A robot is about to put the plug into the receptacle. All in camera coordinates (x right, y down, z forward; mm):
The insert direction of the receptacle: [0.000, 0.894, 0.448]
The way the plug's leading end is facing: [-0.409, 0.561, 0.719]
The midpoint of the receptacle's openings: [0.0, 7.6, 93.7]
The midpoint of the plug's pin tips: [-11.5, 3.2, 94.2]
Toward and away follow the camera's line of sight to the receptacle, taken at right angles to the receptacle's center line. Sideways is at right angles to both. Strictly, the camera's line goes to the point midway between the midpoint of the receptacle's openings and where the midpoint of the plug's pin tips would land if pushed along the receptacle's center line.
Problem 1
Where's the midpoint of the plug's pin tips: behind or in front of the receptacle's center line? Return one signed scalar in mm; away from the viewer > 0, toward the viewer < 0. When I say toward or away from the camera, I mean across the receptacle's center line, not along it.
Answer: +3.2
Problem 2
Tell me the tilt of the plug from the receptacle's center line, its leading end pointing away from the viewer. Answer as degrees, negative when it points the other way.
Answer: +27
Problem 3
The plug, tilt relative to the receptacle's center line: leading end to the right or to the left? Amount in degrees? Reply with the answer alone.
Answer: 22° left
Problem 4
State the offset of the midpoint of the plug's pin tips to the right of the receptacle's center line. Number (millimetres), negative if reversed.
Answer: -11.3
